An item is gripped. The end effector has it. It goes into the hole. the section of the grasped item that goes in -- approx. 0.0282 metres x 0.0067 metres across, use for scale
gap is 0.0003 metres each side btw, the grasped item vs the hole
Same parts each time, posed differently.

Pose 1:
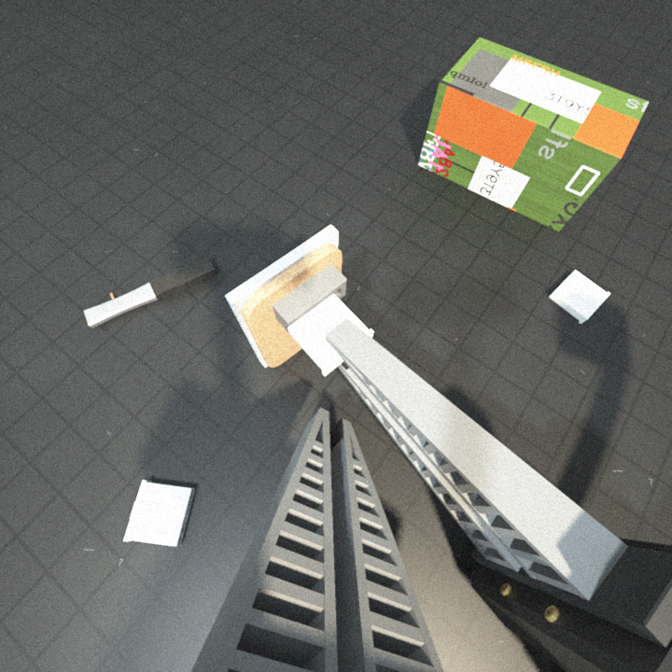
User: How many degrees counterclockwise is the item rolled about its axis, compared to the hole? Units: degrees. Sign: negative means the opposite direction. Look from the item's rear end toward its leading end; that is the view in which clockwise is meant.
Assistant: 0
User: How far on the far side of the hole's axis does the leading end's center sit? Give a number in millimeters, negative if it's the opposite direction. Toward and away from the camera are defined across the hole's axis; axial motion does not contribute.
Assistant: -2.6
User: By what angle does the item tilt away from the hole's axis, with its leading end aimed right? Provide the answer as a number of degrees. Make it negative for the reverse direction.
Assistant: 0
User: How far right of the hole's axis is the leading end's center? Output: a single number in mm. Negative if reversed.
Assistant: -4.3
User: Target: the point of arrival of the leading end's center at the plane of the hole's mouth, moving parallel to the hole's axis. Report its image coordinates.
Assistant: (310, 312)
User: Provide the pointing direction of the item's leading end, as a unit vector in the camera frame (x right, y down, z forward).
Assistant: [-0.65, -0.70, 0.29]

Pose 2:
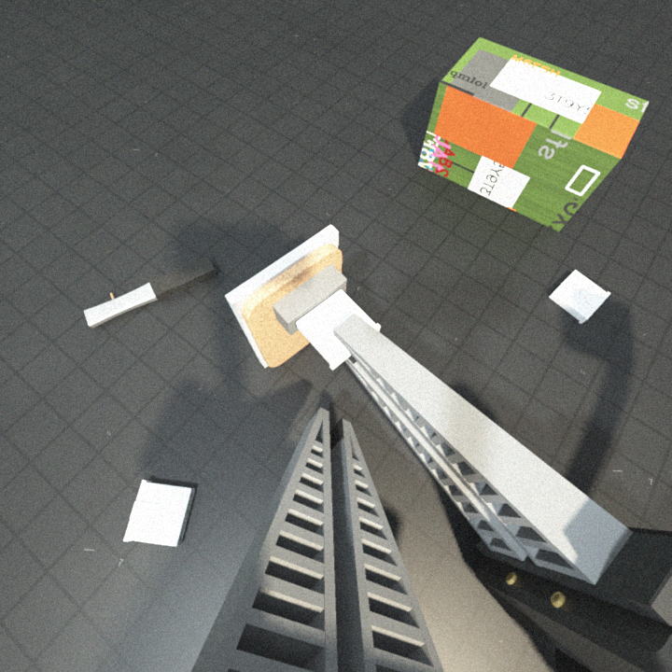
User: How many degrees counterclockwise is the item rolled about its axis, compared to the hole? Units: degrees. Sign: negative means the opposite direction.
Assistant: 0
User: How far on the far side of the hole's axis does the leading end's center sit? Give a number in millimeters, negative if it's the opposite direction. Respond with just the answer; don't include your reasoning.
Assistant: 0.0
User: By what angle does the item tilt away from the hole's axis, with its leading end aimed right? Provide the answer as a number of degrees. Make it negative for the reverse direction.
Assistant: 0
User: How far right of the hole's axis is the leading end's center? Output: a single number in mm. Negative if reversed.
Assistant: 0.0
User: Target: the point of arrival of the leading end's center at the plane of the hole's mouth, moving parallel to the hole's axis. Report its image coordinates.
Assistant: (318, 308)
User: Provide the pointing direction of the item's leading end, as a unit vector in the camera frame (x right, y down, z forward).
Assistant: [-0.65, -0.70, 0.29]

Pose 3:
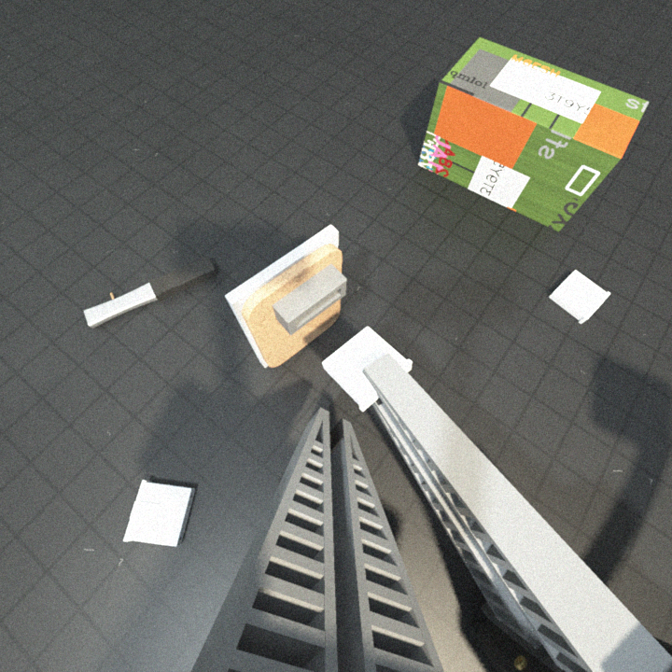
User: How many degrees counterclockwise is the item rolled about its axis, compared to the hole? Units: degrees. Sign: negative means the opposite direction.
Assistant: 0
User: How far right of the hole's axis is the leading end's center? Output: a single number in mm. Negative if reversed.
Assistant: -3.4
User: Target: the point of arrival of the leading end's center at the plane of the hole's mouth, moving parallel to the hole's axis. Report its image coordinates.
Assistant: (313, 312)
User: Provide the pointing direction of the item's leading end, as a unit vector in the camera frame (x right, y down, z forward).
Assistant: [-0.65, -0.61, 0.46]

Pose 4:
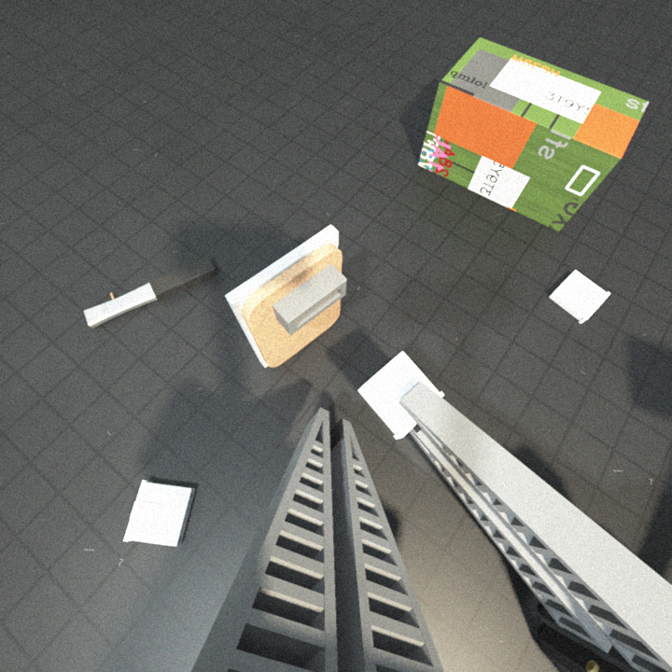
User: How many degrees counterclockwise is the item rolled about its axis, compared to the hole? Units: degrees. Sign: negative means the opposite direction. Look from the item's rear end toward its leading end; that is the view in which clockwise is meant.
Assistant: -10
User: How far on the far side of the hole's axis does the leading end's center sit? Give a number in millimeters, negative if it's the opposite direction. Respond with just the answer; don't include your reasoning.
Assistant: +2.1
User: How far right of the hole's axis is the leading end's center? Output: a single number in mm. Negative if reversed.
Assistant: +1.0
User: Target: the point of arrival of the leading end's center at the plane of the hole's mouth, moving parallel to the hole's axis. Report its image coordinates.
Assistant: (321, 307)
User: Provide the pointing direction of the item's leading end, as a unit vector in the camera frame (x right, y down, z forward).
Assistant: [-0.65, -0.75, 0.12]

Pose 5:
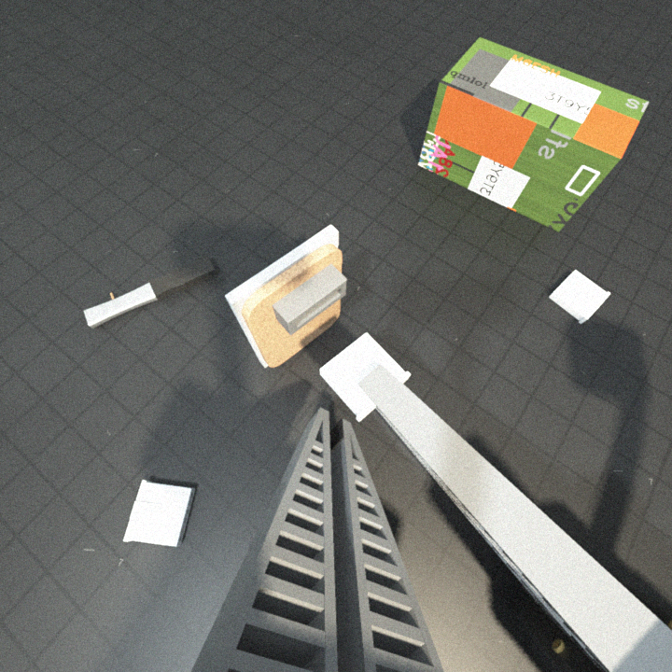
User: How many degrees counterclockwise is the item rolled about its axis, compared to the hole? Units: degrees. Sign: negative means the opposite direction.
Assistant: -2
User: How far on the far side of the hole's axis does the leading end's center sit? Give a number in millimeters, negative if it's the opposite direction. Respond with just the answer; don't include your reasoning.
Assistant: -4.6
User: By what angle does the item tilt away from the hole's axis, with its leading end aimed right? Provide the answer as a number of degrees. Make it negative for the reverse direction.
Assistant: 0
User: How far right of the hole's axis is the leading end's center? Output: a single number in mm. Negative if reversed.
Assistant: -6.1
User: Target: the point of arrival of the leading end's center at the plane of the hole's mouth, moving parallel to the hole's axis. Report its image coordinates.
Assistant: (307, 313)
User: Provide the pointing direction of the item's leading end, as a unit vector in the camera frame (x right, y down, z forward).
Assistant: [-0.65, -0.70, 0.29]

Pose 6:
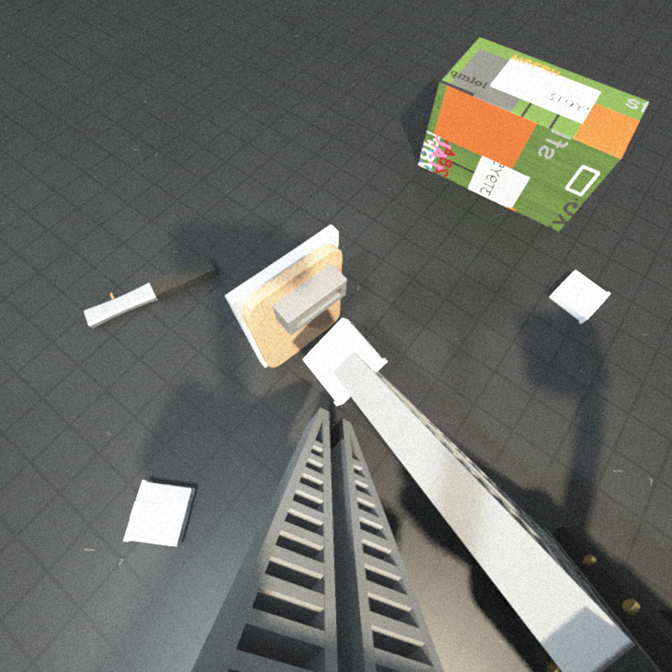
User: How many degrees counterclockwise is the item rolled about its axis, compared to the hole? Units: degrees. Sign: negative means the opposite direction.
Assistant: +32
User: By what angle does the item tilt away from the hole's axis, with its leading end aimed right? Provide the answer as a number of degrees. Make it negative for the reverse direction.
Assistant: +2
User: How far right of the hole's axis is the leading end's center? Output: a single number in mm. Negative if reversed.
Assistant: -8.1
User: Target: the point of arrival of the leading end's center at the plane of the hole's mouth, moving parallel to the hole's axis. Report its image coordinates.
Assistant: (305, 318)
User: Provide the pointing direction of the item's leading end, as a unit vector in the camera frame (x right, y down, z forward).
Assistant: [-0.62, -0.73, 0.30]

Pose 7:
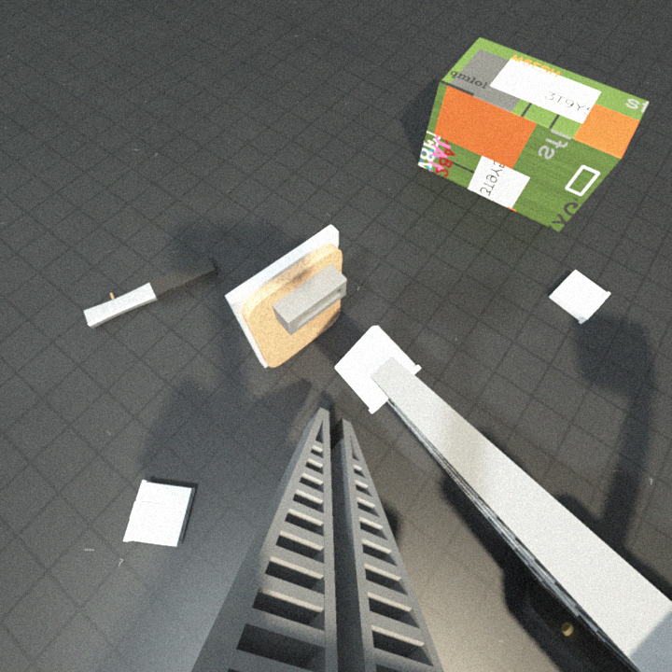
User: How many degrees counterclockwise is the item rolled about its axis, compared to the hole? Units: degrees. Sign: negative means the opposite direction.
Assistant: +40
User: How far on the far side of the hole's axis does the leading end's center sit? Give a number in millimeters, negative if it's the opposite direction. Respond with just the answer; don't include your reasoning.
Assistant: -0.3
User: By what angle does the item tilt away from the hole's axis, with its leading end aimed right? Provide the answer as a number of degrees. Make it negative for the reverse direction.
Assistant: +1
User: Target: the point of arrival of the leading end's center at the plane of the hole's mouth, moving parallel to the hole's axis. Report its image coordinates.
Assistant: (318, 307)
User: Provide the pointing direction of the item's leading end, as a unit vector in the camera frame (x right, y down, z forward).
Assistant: [-0.65, -0.72, 0.25]

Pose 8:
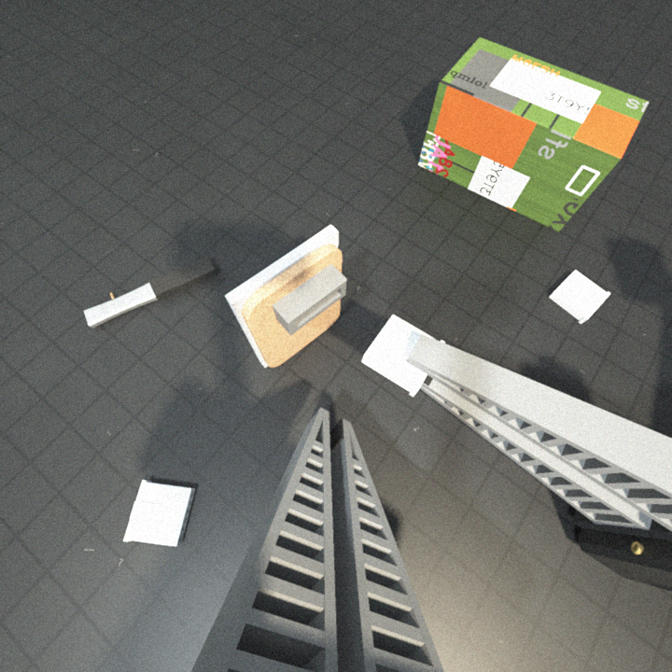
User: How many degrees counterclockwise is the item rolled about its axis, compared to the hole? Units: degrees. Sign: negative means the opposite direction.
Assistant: -11
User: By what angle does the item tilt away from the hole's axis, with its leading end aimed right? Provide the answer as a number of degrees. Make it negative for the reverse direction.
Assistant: -15
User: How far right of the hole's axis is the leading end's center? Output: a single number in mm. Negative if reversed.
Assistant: +10.4
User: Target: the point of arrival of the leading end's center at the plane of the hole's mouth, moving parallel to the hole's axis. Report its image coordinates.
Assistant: (334, 293)
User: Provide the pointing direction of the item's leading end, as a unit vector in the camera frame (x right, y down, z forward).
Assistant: [-0.84, -0.51, 0.18]
